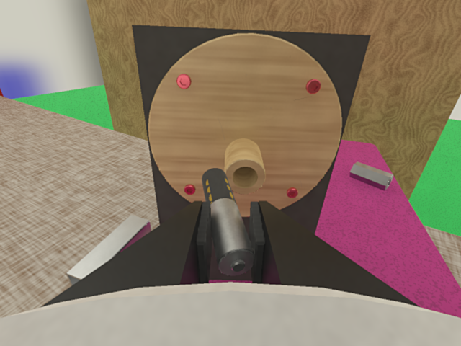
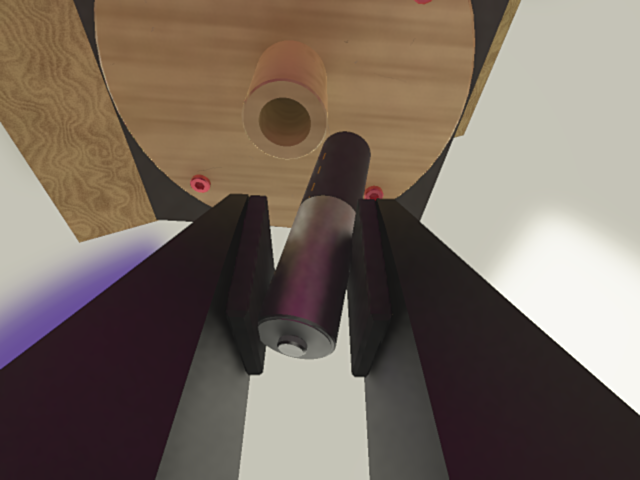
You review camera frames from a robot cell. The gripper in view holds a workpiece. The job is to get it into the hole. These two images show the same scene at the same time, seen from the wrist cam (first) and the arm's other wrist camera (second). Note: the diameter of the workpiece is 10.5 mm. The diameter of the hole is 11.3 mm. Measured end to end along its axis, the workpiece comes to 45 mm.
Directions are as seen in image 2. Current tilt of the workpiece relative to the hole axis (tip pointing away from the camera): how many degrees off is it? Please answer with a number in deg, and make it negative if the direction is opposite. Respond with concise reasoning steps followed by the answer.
If it were straight, the workpiece would be seen about 33° from end-on
It's seen about 32° from end-on
Its tail end leans 33 - 32 = 1° toward the camera, so its tip points away from the camera
So: 1
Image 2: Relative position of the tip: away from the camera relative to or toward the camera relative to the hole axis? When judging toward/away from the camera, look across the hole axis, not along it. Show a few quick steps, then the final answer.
Image 2: tip at (346, 153), hole at (284, 123)
Image 1: tip at (214, 178), hole at (245, 177)
Let g be the gap along the axis, d the offset away from image 2's camera, and s the offset to the right in image 2
s ≈ 13.3 mm
In image 2 it looks 3.5 mm out along the axis: 0.47 g + 0.87 d - 0.16 s = 3.5
In image 1 it looks -0.9 mm out along the axis: 0.51 g - 0.85 d - 0.09 s = -0.9
Solving: g = 6.0 mm, d = 3.2 mm
So: away
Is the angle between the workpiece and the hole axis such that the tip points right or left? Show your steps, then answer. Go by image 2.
Tip at (346, 153)
30 mm back along its center line: (317, 257)
If it were straight, that would be at (356, 262)
The difference has a component of 39.2 px left
At about 6.58 px/mm, that's 39.2 / 6.58 = 6.0 mm
Its tail end leans asin(6.0 / 30) = 12° that way, so its tip points right
So: right
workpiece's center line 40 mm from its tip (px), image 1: (234, 252)
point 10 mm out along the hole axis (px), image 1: (246, 190)
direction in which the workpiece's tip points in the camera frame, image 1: [-0.20, -0.49, 0.85]
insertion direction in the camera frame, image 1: [0.00, -0.50, 0.87]
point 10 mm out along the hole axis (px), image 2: (281, 148)
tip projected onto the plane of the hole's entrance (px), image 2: (344, 138)
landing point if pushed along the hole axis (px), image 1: (214, 171)
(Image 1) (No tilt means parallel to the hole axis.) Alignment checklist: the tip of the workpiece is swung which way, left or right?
left
